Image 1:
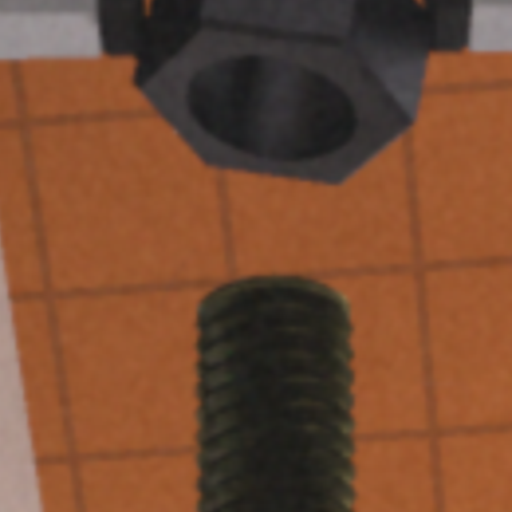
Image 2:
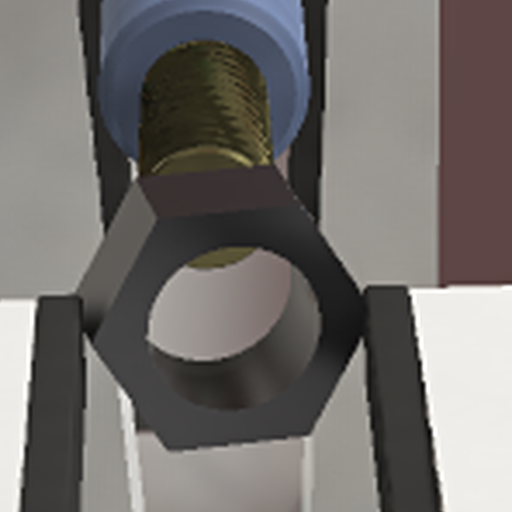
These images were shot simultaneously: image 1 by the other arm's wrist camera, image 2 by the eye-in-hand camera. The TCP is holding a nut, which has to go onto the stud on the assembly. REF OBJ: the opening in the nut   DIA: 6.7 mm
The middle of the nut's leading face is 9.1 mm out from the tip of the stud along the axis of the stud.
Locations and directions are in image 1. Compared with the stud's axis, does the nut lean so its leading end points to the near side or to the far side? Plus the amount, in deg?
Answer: 5.9 degrees to the near side

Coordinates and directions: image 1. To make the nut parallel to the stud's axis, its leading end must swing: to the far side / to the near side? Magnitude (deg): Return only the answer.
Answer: 5.9 degrees to the far side

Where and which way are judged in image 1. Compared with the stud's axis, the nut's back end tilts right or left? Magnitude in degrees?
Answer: 10.6 degrees right

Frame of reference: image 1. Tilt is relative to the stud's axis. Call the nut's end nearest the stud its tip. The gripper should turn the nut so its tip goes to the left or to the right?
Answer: So the tip goes to the right.

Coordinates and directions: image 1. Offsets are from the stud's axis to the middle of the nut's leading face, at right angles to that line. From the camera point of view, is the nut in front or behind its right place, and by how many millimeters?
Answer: Behind, 1.3 mm

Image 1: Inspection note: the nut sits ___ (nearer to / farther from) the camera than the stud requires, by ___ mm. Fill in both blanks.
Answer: Farther from, 1.3 mm

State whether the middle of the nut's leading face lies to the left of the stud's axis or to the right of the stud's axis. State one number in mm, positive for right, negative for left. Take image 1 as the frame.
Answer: 0.0
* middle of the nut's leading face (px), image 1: (271, 109)
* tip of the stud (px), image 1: (273, 307)
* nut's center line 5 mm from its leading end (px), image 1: (293, 4)
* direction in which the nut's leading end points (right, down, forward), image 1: [-0.18, 0.90, -0.41]
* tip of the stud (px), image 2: (206, 210)
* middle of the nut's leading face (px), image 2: (208, 282)
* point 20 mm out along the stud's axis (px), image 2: (212, 450)
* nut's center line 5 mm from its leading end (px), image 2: (233, 328)
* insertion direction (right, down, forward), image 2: [0.00, -0.38, 0.93]
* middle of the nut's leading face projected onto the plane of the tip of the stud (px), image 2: (206, 183)
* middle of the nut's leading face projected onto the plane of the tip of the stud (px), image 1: (274, 322)
